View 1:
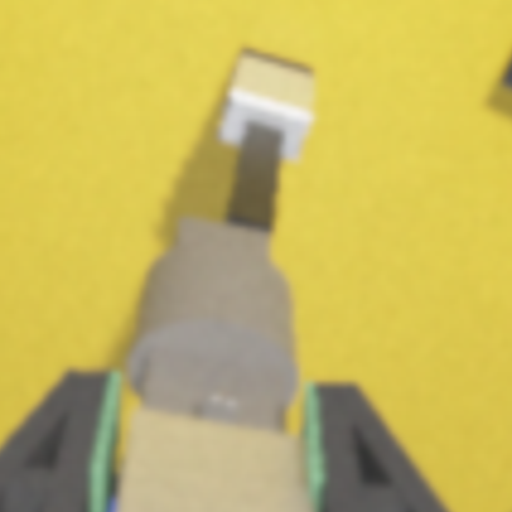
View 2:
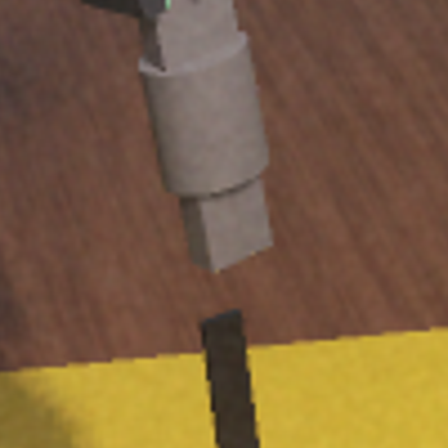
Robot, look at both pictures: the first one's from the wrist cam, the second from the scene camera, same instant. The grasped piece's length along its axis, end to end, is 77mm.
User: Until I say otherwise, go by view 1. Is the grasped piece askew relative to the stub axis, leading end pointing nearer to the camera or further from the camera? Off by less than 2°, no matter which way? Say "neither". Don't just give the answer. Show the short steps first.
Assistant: If it were straight, the grasped piece would be seen about 24° from end-on
It's seen about 24° from end-on
Its rear end leans 24 - 24 = 0°
=> neither

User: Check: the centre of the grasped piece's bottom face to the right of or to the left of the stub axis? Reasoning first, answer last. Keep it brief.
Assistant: Leading end at (220,245), stub at (249,226)
Gap along the axis ≈ 10.3 mm
Pushed straight on, it lands at (225,218)
Its miss has a component of 25.0 px to the left
Scale that way ≈ 6.87 px/mm
Offset = 25.0 / 6.87 = 3.6 mm
=> left

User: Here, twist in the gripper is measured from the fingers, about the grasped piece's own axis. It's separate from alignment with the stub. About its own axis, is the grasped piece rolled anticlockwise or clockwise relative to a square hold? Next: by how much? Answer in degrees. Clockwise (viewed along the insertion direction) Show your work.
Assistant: Across its leading end, its midline runs from (175,236) to (265,253)
Square in the fingers, that would run from (174,243) to (265,247)
So it's rolled about 9° clockwise
=> clockwise, 9°

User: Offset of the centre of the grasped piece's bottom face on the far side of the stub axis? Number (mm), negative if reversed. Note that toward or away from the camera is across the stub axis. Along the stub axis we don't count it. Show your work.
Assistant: View 1: leading end at (220,245), stub at (249,226)
View 2: leading end at (232,254), stub at (220,316)
Let g be the gap along the axis, d the offset away from view 1's camera, and s the offset to the right in view 1
s ≈ -3.6 mm
In view 1 it looks 3.3 mm out along the axis: 0.38 g + 0.92 d + 0.02 s = 3.3
In view 2 it looks 10.0 mm out along the axis: 0.9 g + 0.35 d - 0.25 s = 10.0
Solving: g = 10.3 mm, d = -0.6 mm
=> -0.6

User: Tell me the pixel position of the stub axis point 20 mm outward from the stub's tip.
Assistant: (241,282)

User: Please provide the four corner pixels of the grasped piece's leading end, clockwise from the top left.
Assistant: (179,214), (270,231), (259,275), (170,258)

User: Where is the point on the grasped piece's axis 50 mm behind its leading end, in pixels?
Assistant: (210,436)

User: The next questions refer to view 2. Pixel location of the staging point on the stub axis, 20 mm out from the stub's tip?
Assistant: (206,208)

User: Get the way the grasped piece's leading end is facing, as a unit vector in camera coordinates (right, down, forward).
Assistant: [0.10, 0.85, 0.51]

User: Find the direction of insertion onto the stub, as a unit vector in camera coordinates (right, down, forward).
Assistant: [0.05, 0.87, 0.49]

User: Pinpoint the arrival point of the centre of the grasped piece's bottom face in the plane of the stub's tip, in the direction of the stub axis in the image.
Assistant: (239,309)
